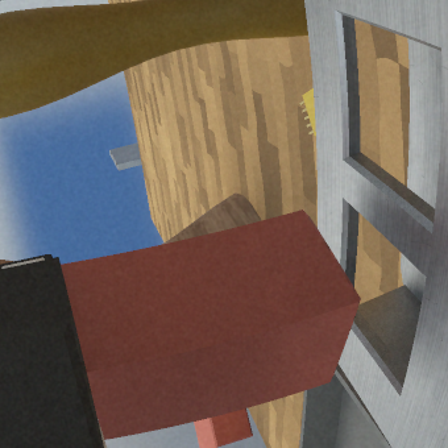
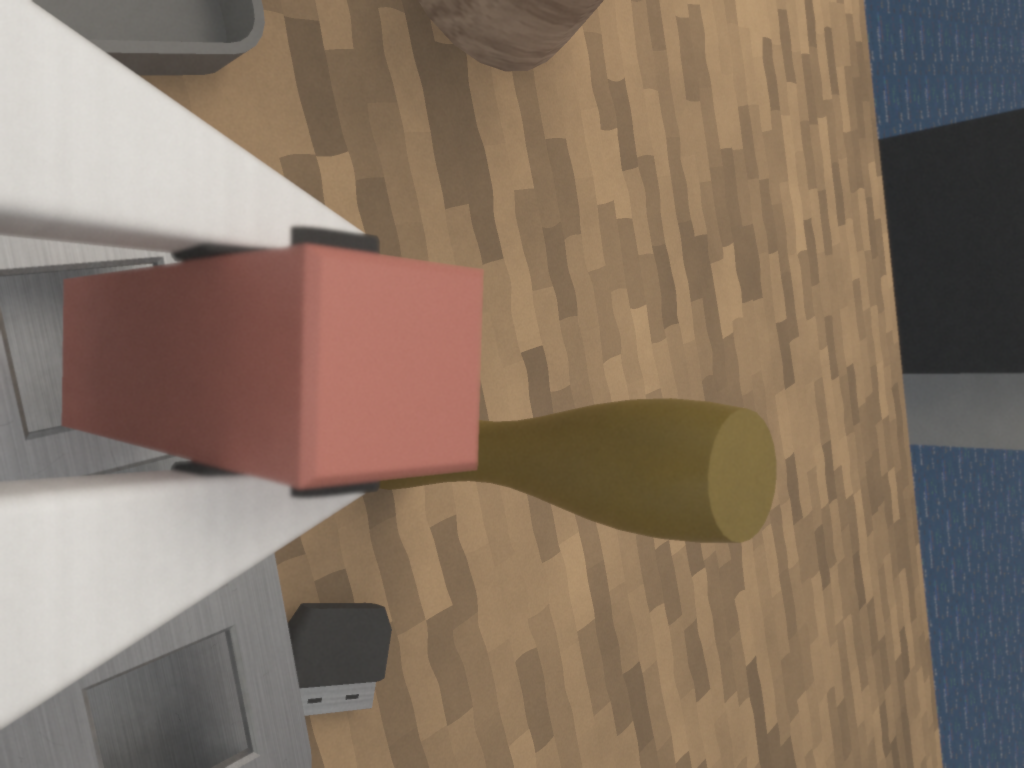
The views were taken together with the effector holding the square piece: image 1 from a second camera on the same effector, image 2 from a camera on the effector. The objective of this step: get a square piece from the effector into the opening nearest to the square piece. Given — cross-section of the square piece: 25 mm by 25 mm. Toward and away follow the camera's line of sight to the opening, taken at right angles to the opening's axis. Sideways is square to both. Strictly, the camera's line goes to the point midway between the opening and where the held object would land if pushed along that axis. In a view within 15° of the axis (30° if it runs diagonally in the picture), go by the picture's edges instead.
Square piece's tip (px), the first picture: (324, 295)
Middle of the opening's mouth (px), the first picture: (374, 296)
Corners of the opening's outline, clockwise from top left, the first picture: (344, 203), (422, 278), (398, 390), (338, 308)
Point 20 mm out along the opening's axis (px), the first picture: (286, 330)
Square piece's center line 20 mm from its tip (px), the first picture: (230, 322)
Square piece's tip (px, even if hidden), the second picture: (136, 354)
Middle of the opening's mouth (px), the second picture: (98, 343)
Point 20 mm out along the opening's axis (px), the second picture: (135, 339)
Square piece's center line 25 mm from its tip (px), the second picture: (195, 357)
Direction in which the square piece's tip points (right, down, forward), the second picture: [-0.71, -0.05, 0.70]
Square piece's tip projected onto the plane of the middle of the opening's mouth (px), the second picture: (116, 355)
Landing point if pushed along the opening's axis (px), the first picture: (369, 277)
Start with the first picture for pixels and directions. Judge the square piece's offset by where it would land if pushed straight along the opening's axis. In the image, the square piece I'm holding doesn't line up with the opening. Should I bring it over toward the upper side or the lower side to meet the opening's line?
lower
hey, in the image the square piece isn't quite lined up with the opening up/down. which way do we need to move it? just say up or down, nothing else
down
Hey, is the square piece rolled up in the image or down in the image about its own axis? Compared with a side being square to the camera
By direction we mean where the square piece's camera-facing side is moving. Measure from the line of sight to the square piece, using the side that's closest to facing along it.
Up
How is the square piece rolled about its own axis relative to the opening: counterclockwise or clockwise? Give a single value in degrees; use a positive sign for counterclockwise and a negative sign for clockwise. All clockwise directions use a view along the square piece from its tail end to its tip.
-11
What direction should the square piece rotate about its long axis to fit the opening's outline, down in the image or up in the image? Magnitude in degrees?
11° up
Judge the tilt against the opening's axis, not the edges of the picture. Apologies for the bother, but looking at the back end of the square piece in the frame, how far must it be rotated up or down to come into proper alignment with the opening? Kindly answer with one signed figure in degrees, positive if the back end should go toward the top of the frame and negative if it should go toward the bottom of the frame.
-3°
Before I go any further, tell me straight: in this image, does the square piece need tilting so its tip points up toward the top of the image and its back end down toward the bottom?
Yes
